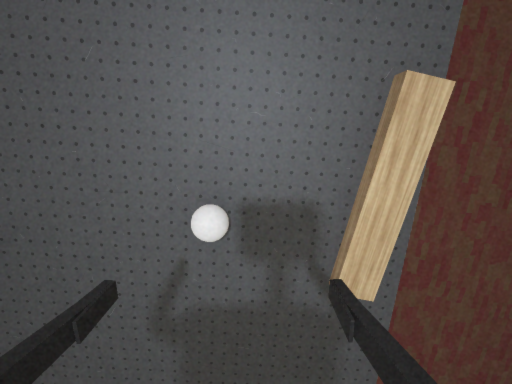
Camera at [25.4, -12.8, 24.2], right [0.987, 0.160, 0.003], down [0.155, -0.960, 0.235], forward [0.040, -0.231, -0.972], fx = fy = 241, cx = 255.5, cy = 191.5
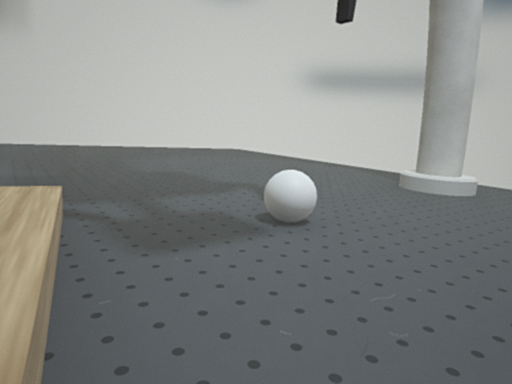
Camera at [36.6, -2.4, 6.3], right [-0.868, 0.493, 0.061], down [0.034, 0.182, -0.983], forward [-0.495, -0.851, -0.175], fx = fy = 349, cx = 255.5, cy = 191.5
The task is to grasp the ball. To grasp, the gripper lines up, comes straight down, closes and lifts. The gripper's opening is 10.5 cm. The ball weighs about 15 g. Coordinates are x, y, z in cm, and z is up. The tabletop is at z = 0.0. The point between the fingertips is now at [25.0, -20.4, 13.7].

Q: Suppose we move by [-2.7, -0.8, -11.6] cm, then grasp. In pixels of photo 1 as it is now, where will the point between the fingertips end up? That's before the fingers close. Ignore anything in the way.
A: [210, 217]

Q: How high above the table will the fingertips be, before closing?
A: 2.1 cm

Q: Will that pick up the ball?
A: Yes.

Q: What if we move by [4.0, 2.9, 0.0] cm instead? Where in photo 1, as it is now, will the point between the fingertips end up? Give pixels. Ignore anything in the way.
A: [314, 246]

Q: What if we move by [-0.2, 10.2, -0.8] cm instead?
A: [251, 70]

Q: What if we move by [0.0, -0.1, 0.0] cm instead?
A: [222, 290]

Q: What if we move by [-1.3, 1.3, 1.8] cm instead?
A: [189, 284]

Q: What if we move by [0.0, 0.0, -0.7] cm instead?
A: [224, 280]

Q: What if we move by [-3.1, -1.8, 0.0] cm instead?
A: [157, 311]

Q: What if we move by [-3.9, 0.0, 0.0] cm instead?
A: [144, 277]
